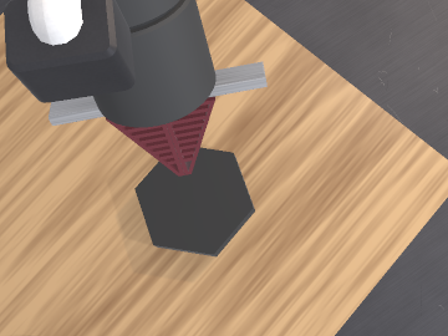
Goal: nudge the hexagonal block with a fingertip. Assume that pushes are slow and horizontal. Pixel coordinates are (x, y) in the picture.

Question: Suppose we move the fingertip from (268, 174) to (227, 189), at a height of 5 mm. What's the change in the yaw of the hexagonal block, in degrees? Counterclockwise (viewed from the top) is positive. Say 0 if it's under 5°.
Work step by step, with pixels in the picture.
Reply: In the picture, it goes mostly left.
The center of mass is at (195, 200).
The push's line passes through the center of mass.
Pushing left, through the center of mass, slides it with almost no turn.
Answer: 0
